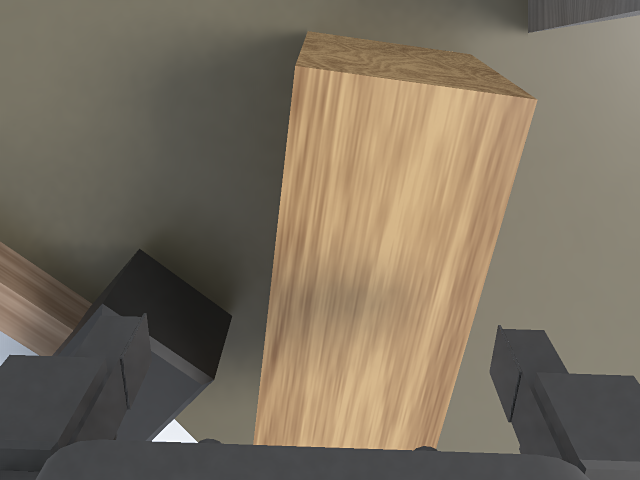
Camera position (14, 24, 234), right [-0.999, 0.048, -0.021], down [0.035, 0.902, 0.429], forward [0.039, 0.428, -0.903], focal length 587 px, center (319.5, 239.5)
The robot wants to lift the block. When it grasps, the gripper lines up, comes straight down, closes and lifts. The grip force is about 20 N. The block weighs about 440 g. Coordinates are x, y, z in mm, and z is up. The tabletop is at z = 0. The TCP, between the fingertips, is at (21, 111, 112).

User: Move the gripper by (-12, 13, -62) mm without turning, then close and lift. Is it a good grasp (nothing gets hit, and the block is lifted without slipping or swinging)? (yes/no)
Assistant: yes

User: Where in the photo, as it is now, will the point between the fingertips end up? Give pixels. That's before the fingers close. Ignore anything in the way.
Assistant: (361, 270)

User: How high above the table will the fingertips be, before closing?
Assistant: 50 mm
